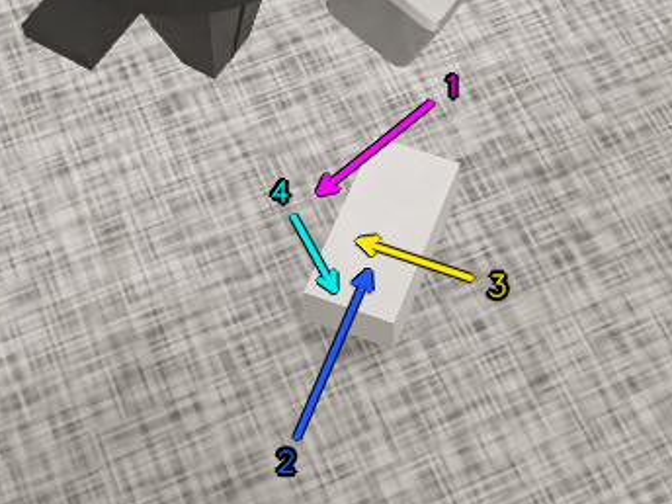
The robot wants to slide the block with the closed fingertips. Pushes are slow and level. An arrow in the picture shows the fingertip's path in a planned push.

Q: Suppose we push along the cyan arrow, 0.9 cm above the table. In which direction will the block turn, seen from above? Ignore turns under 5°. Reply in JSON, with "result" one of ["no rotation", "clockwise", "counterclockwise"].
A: {"result": "counterclockwise"}

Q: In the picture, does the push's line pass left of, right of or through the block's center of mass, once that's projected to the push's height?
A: Left of it

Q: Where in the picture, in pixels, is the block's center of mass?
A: [383, 240]

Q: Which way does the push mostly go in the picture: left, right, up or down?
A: down

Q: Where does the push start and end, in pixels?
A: From [293, 216] to [334, 290]
